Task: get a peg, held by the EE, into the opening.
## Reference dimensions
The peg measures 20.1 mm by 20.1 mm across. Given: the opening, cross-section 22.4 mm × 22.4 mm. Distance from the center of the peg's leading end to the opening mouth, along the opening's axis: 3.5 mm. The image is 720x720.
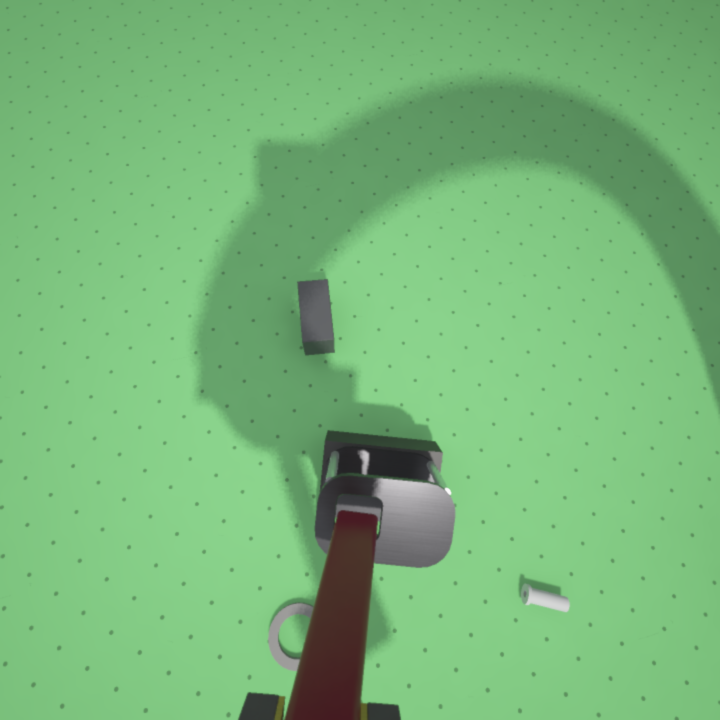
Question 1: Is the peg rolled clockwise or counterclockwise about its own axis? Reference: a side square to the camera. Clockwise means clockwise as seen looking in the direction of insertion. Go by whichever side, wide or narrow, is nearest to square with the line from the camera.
counterclockwise
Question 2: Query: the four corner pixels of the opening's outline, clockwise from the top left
(337, 494), (383, 498), (378, 541), (333, 537)
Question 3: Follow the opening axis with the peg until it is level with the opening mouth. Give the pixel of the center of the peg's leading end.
(356, 526)
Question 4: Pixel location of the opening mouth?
(358, 518)
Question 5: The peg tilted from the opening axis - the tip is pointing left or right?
right
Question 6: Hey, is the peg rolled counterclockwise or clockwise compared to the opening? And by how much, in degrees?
counterclockwise, 1°
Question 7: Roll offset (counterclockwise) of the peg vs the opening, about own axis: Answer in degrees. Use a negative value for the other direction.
+1
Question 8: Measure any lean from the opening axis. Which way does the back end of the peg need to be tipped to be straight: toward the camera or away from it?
The back end needs to be tipped toward the camera.
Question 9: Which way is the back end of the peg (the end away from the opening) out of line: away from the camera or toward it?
Away from the camera
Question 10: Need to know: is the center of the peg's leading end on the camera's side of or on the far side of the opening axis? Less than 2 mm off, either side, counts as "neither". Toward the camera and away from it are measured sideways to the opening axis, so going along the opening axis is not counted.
far side
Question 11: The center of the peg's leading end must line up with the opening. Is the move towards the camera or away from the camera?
towards
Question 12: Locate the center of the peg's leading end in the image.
(356, 530)
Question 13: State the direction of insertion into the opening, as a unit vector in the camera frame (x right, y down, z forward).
[0.00, -0.09, 1.00]
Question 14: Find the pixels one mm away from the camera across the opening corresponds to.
1.9
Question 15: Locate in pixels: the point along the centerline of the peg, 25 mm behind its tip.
(350, 564)
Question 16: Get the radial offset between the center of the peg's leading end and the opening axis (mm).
5 mm
